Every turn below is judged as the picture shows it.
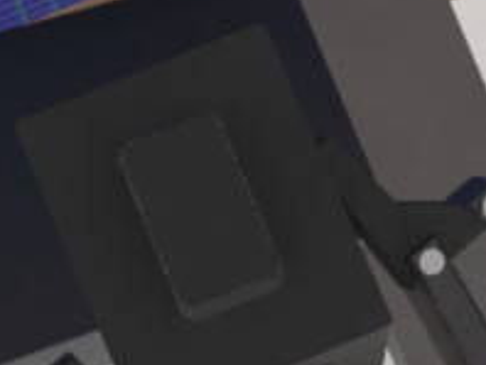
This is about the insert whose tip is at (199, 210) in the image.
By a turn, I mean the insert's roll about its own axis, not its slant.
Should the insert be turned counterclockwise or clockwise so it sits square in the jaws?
counterclockwise
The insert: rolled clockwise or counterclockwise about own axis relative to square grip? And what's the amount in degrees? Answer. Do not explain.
19° clockwise
